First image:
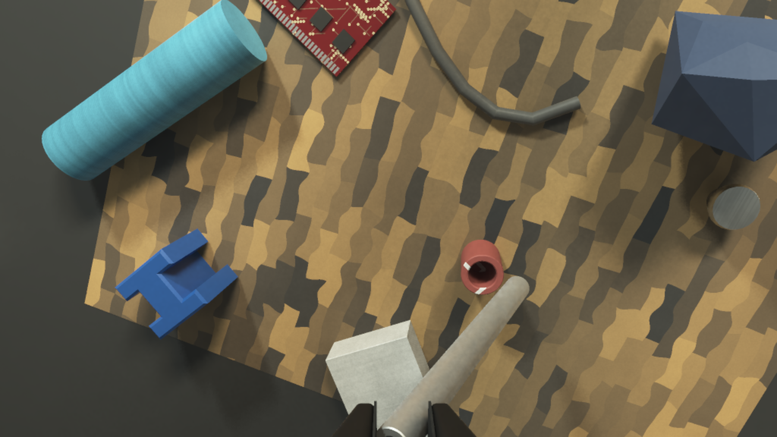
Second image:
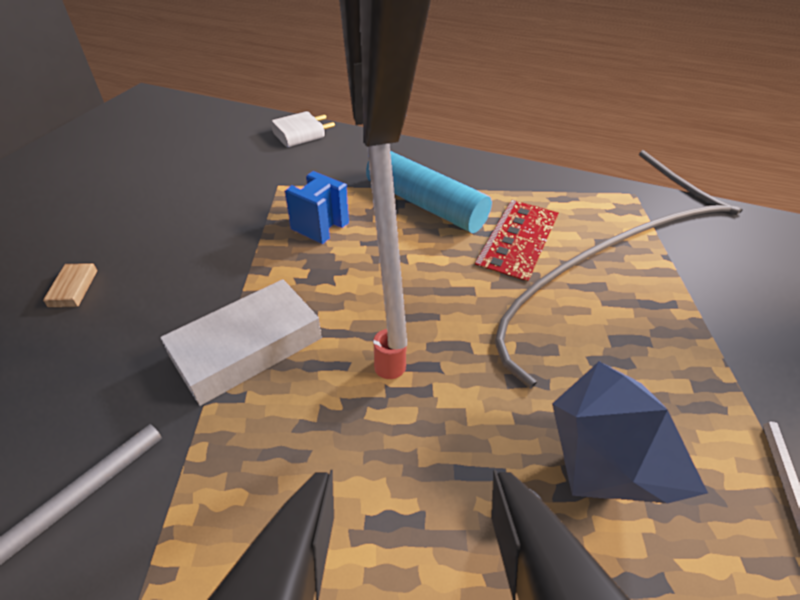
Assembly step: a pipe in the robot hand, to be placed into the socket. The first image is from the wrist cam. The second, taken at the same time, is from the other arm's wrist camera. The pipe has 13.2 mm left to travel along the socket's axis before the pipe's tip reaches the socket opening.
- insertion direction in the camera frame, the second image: [-0.01, 0.70, 0.71]
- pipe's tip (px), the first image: x=517, y=287
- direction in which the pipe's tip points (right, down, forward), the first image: [0.46, -0.21, 0.86]
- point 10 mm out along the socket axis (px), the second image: x=390, y=329
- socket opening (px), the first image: x=482, y=275
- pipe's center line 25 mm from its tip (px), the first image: x=501, y=308
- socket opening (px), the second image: x=390, y=340
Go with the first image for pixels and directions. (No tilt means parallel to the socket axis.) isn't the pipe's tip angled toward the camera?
no
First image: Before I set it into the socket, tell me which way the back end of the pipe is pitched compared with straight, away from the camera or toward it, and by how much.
Toward the camera by 5.0°
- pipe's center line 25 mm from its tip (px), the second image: x=393, y=302
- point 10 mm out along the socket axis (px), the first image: x=483, y=283
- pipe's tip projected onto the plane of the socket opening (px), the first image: x=514, y=276
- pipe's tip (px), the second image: x=397, y=344
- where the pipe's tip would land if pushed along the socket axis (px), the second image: x=397, y=359
